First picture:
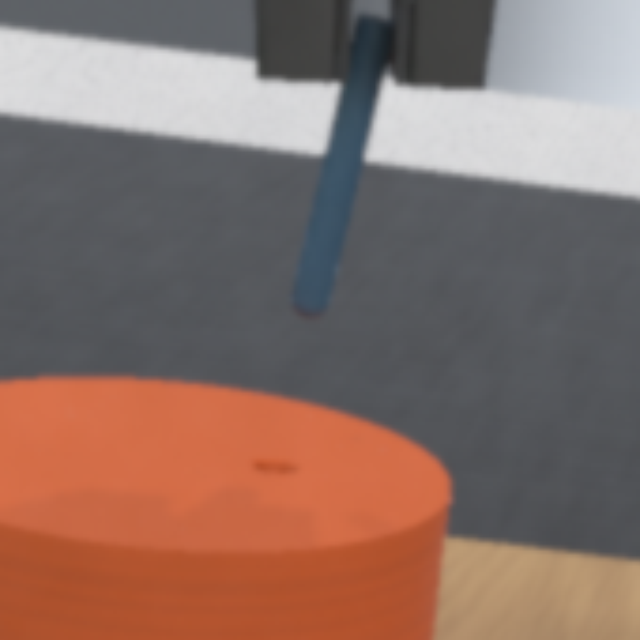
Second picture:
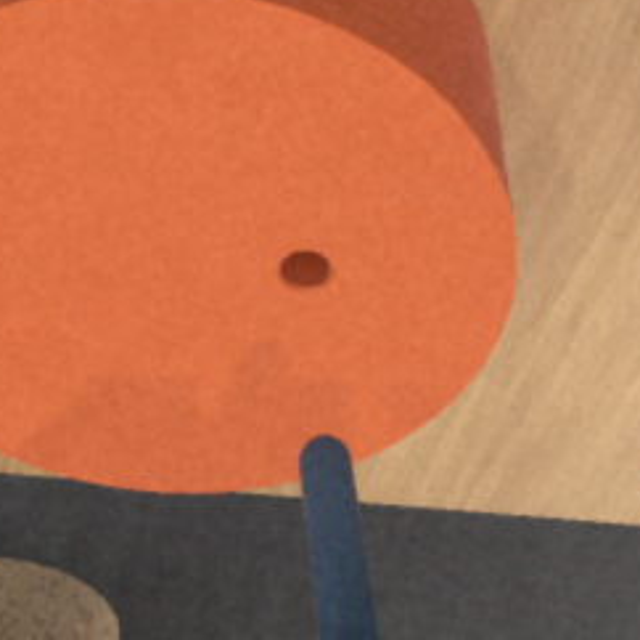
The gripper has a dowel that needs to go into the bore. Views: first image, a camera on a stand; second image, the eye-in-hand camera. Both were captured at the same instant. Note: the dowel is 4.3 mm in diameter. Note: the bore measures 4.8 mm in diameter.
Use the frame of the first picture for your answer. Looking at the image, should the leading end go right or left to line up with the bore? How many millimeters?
Left, 1.8 mm
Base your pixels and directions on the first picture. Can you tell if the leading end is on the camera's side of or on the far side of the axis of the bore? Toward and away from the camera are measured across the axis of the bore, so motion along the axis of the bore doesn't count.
Camera's side
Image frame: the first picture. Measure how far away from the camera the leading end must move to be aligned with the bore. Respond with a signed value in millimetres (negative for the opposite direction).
+1.4
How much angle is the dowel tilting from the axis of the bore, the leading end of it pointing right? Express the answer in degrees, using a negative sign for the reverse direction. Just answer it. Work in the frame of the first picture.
-8
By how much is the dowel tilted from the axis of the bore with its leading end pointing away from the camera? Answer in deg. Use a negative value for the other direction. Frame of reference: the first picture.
+1
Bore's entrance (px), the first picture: [274, 465]
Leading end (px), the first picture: [306, 317]
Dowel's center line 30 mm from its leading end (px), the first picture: [370, 45]
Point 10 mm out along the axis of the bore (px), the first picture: [283, 378]
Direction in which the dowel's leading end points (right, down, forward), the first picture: [-0.23, 0.92, 0.32]
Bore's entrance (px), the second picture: [305, 272]
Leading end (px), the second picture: [322, 440]
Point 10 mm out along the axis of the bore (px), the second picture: [302, 357]
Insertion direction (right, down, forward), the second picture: [0.00, -0.56, 0.83]
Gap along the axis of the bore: 17.4 mm
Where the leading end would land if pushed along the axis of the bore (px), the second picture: [325, 283]
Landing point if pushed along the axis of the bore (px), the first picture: [291, 471]
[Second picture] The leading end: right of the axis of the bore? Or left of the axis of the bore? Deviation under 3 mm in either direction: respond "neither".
neither
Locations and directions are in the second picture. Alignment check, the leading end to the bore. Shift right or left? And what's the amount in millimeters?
Left, 1.8 mm
